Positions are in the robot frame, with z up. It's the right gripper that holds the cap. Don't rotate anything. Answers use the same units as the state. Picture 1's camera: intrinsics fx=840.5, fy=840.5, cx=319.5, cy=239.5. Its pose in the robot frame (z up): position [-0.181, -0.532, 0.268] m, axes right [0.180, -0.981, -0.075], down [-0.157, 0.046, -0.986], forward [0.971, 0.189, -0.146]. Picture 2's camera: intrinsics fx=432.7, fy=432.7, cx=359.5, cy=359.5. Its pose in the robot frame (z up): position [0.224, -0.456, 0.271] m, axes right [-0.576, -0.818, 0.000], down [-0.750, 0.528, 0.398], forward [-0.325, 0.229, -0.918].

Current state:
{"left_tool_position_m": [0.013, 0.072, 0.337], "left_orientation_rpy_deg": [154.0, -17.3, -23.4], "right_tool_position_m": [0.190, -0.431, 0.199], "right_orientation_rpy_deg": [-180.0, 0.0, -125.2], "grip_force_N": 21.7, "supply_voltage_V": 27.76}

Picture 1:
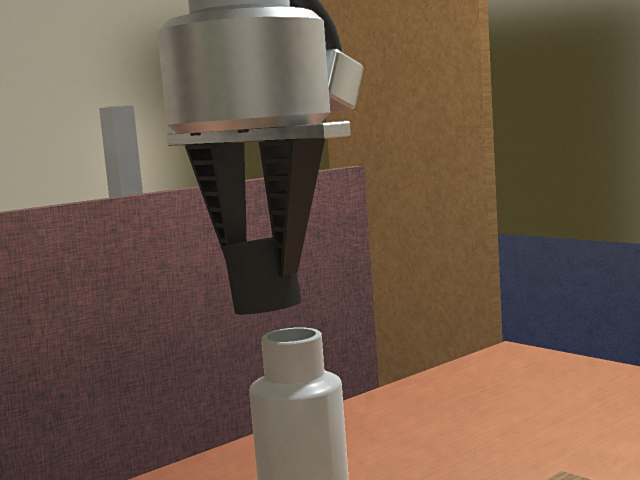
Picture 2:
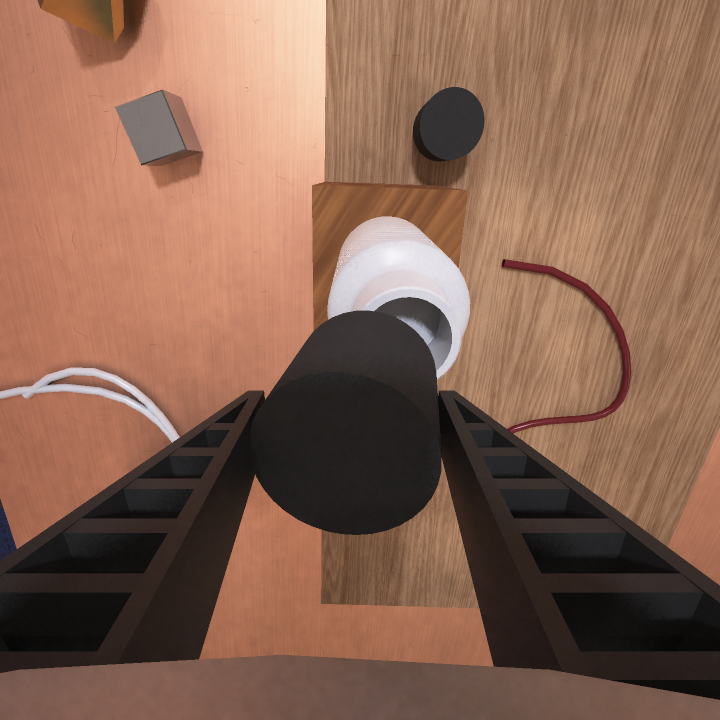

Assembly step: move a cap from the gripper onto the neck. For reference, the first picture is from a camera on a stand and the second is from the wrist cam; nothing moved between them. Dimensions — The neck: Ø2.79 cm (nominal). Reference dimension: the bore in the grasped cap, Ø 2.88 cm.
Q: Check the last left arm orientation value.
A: [154.0, -17.3, -23.4]
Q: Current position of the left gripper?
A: [0.013, 0.072, 0.337]
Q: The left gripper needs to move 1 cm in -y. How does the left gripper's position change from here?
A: [0.000, -0.010, 0.000]
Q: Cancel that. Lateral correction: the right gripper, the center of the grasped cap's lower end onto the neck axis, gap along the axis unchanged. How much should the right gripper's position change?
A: [-0.003, -0.010, 0.000]
